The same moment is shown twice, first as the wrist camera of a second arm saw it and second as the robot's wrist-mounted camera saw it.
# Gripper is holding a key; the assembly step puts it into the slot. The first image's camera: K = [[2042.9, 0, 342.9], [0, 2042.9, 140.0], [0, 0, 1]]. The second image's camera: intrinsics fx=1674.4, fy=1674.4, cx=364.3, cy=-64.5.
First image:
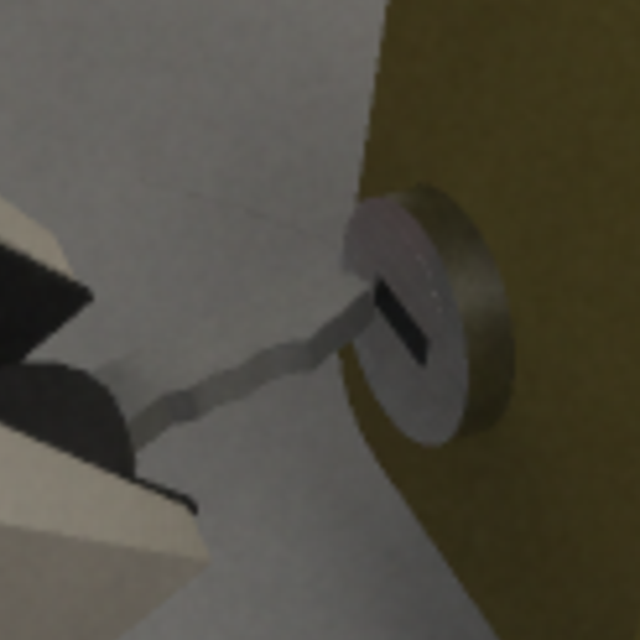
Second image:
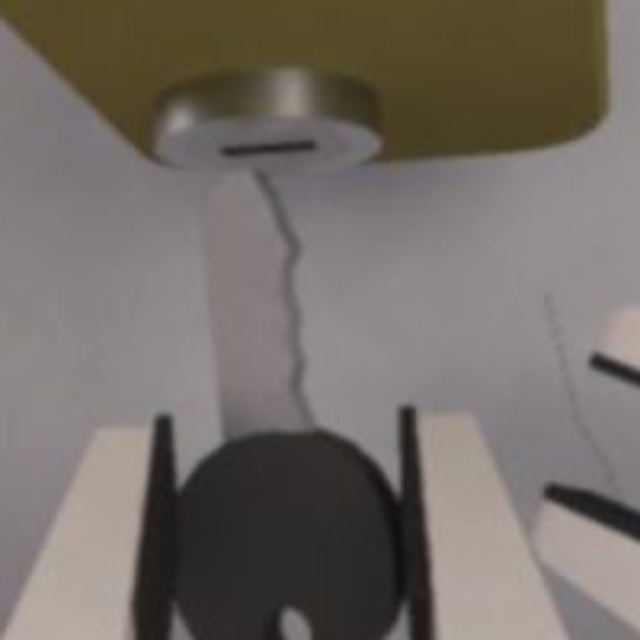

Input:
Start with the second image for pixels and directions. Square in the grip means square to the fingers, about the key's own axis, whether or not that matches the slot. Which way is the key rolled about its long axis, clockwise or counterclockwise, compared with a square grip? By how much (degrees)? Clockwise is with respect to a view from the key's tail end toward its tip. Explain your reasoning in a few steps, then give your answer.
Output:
Across its tip, its midline runs from (232,174) to (257,170)
Square in the fingers, that would run from (230,174) to (259,170)
So it's rolled about 22° counterclockwise
=> counterclockwise, 22°

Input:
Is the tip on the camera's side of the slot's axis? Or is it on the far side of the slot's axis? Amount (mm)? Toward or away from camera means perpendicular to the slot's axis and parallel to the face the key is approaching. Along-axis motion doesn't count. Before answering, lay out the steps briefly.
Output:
The second image: tip at (244,172), slot at (268,148)
The first image: tip at (365,294), slot at (401,321)
Let g be the gap along the axis, d the offset away from the second image's camera, and s the offset to the right in the second image
s ≈ -2.0 mm
In the second image it looks 1.9 mm out along the axis: 0.96 g + 0.27 d = 1.9
In the first image it looks -2.6 mm across the axis (down is positive): 0.51 d + 0.86 s = -2.6
Solving: g = 2.5 mm, d = -1.7 mm
=> camera's side, 1.7 mm

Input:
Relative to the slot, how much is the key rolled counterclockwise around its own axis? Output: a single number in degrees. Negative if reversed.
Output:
+13

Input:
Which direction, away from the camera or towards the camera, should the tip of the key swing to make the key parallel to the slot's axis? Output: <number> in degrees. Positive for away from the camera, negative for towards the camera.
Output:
+10

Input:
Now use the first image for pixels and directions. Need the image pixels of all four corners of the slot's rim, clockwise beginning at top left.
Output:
(378,271), (430,341), (424,371), (373,302)

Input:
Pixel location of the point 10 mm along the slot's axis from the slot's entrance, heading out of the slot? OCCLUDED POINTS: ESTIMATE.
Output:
(279,354)

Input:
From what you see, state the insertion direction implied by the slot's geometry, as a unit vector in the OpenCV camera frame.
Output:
[0.88, -0.20, 0.43]

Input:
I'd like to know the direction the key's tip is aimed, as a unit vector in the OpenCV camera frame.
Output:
[0.86, -0.38, 0.35]

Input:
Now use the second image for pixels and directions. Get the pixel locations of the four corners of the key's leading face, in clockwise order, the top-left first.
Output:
(224,174), (250,170), (264,171), (239,175)

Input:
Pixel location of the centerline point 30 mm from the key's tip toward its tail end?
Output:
(287,558)

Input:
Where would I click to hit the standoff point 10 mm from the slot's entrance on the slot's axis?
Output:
(270,268)

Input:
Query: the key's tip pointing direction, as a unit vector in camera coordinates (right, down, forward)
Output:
[-0.13, -0.97, 0.22]

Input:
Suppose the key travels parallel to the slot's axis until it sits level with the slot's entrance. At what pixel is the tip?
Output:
(244,143)

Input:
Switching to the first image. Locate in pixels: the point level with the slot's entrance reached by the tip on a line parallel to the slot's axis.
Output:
(394,286)
